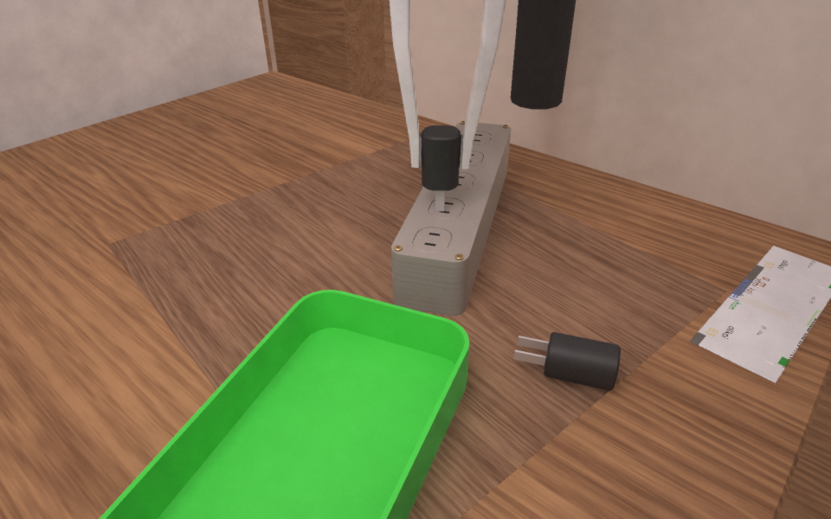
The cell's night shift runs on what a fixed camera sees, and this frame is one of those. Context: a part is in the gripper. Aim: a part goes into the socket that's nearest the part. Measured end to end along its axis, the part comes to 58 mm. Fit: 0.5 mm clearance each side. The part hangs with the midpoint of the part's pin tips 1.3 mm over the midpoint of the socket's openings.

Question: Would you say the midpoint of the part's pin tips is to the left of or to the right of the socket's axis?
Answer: left
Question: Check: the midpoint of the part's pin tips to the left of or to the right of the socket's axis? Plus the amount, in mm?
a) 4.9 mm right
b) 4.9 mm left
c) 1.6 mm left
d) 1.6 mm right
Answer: b
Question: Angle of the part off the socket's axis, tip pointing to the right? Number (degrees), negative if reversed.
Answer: 0
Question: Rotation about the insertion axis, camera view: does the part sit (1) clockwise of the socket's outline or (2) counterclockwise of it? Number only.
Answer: 2
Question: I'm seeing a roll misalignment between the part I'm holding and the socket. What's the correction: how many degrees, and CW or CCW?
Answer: 13° CW
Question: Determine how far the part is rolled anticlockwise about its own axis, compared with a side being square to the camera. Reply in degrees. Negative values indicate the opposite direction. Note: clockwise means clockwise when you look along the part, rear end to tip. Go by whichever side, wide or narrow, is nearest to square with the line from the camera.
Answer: 1
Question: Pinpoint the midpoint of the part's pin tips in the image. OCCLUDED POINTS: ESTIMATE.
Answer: [439, 206]
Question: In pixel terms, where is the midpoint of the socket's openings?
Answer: [446, 207]
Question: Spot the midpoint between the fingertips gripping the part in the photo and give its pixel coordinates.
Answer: [440, 165]
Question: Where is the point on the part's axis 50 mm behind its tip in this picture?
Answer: [440, 142]
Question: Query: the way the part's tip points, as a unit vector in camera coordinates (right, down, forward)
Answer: [0.01, 0.82, 0.57]
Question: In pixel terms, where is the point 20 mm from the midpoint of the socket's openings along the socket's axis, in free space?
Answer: [447, 183]
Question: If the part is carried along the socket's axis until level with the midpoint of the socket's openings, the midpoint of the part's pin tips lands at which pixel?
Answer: [439, 208]
